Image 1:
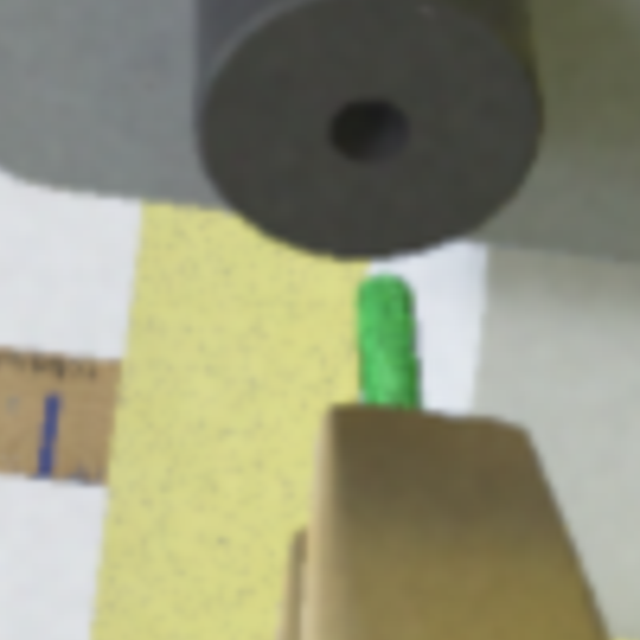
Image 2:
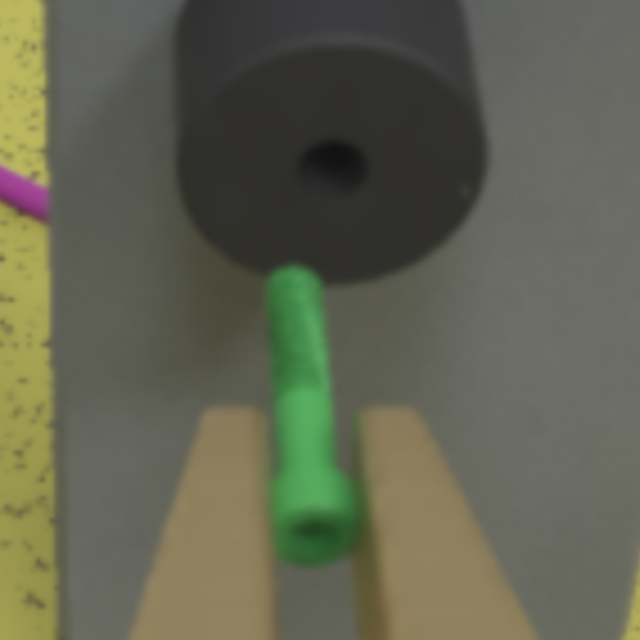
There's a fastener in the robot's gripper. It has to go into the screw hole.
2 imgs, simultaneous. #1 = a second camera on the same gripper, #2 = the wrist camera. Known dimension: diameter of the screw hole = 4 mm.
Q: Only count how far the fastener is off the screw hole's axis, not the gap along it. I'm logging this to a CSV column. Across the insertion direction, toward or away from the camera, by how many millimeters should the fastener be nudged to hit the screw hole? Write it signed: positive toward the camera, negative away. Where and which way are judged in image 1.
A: 2.7
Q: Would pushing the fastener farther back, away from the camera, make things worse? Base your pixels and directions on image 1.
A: Yes
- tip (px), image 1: [384, 295]
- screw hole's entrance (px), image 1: [369, 131]
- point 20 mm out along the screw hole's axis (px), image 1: [386, 399]
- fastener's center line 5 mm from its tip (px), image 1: [389, 364]
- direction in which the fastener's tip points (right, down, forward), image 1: [0.00, -0.68, 0.74]
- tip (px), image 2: [293, 289]
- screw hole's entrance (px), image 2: [332, 169]
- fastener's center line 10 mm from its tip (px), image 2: [303, 415]
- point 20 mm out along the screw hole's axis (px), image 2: [356, 408]
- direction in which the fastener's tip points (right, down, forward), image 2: [0.00, -0.68, 0.74]
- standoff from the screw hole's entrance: 9.5 mm
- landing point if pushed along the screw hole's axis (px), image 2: [285, 182]
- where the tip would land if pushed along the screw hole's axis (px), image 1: [375, 174]
